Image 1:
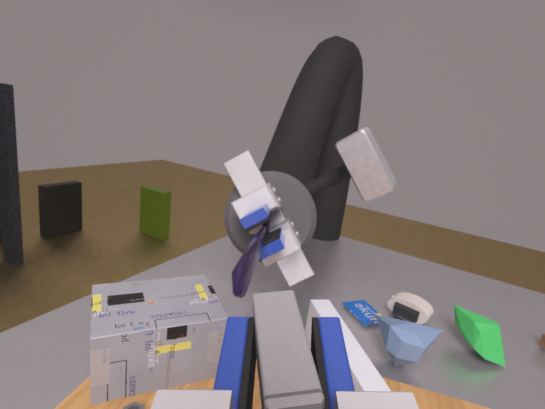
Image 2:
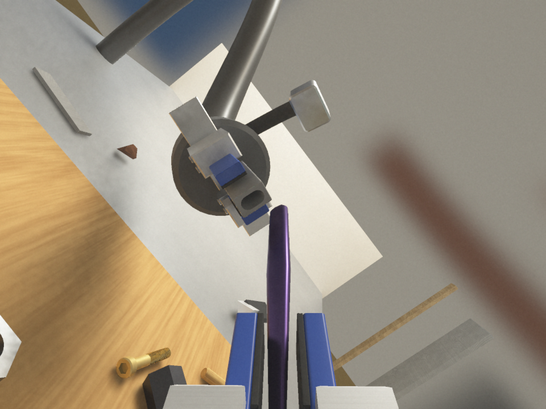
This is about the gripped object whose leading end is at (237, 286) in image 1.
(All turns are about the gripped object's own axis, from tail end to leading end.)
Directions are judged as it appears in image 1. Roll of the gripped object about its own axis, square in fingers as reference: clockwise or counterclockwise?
clockwise
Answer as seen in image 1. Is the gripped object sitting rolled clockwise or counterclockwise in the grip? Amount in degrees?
clockwise, 27 deg
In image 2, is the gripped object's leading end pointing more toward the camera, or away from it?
away
